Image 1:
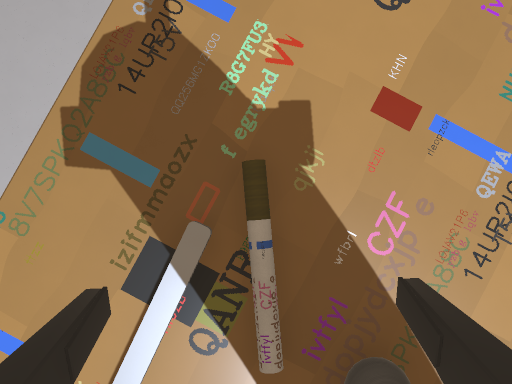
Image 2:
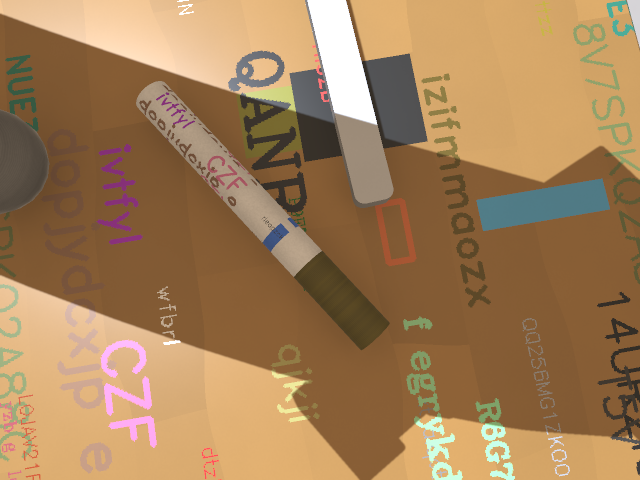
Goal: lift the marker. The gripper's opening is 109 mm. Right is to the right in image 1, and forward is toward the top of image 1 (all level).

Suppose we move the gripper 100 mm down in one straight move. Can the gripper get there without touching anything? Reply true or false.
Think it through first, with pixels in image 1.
Path of the gripper's tip: (253, 295) to (252, 262)
Height above the table: 132 mm to 32 mm
Nothing is in the way.
Answer: true
